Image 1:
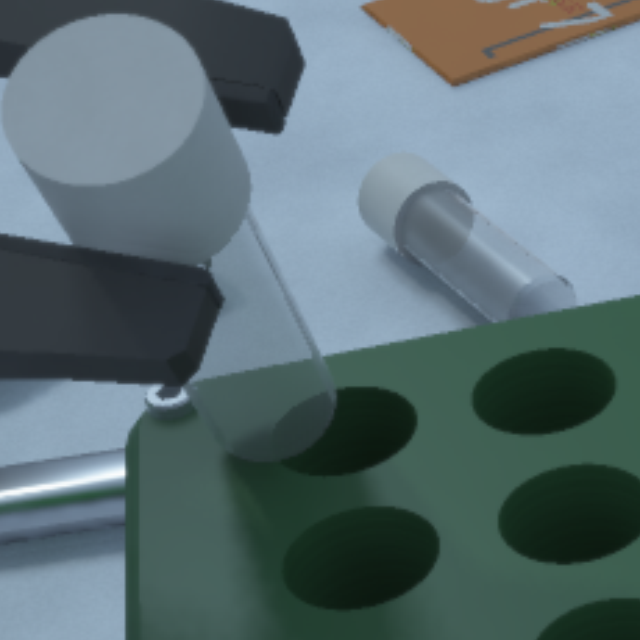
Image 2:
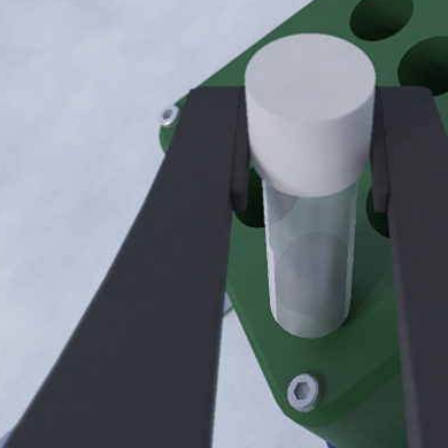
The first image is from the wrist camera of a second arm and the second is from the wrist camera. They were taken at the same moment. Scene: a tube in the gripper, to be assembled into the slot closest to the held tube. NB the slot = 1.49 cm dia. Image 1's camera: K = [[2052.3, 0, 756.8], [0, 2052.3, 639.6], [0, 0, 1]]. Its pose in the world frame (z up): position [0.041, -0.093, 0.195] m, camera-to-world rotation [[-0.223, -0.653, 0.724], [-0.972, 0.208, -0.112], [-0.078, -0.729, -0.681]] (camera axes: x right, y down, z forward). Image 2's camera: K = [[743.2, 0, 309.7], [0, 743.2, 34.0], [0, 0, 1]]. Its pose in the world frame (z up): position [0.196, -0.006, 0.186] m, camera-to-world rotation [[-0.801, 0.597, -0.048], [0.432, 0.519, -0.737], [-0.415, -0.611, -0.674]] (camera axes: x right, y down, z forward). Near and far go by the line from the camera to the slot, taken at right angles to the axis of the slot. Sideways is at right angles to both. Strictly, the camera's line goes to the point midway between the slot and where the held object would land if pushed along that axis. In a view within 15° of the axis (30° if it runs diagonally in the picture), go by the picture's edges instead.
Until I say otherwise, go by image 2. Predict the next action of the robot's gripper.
Tilt the tube's back end 24° toward the bottom of the picture and 11° to the far side, pivoting on its tip. Move the tube 4 mm toward the top of the picture and 6 mm to the far side. Then guide it straight in.
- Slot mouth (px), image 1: (344, 430)
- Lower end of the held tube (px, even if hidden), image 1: (273, 407)
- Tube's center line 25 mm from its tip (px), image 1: (201, 276)
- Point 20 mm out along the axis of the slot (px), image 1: (298, 260)
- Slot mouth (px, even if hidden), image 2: (312, 271)
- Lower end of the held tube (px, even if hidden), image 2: (310, 303)
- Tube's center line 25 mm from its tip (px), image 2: (310, 208)
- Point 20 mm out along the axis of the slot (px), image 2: (259, 220)
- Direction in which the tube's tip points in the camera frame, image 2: [0.00, 0.77, 0.63]
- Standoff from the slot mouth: 3 mm
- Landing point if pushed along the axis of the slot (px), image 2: (316, 309)
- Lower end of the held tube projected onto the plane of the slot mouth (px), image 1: (279, 428)
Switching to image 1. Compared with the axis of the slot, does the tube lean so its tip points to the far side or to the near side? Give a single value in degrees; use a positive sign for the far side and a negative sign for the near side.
+25
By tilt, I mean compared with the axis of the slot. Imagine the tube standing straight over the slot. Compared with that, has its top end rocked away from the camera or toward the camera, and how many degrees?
Toward the camera, 25 degrees.
